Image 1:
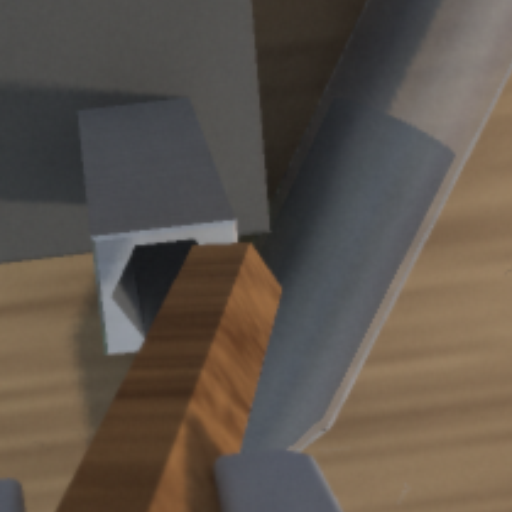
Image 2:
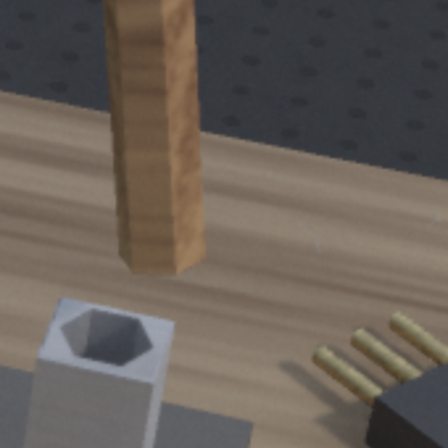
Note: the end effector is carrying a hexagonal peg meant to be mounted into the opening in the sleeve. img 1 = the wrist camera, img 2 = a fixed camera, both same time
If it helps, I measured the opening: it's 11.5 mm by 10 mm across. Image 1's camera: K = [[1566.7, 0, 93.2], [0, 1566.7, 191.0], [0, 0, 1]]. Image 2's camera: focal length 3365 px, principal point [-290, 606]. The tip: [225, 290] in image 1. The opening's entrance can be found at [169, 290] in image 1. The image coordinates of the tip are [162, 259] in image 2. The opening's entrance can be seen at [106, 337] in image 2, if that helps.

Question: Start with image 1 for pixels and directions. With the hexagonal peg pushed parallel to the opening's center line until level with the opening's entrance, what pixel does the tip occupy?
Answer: [213, 251]

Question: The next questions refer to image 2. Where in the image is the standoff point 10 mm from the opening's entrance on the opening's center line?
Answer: [117, 269]

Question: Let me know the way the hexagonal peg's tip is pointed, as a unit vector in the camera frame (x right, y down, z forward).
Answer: [0.12, 0.84, 0.53]

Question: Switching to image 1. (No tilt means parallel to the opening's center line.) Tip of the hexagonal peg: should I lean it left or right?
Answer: Left.

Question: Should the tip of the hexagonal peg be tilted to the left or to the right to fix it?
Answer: The tip should be tilted to the left.

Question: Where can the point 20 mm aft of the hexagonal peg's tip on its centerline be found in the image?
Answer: [198, 359]

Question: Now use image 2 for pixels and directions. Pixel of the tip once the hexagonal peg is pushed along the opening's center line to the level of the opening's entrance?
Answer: [150, 328]

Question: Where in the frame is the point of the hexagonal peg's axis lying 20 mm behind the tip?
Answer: [153, 101]

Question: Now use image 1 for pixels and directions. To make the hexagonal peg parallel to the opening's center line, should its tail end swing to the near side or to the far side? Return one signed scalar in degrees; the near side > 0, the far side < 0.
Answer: -9

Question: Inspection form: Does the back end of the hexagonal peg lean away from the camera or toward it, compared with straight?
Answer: The back end leans 9° toward the camera.

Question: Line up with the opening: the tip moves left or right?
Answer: left

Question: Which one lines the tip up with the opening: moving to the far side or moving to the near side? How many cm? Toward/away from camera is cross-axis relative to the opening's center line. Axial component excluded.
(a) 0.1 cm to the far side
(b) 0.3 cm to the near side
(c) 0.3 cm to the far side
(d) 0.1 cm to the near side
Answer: c

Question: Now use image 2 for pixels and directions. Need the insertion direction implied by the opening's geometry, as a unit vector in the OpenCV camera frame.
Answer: [-0.05, 0.74, 0.67]
